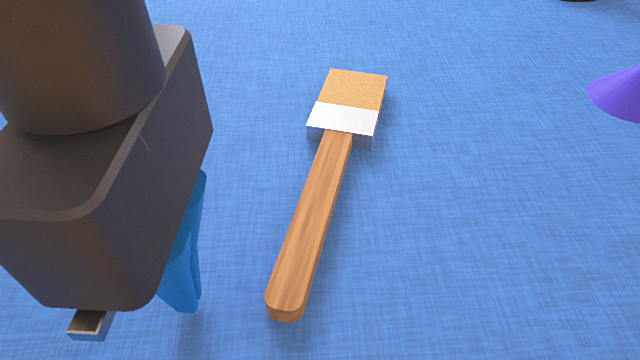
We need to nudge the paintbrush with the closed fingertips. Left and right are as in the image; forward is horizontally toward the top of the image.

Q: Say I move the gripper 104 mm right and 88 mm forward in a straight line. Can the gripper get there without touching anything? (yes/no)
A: no
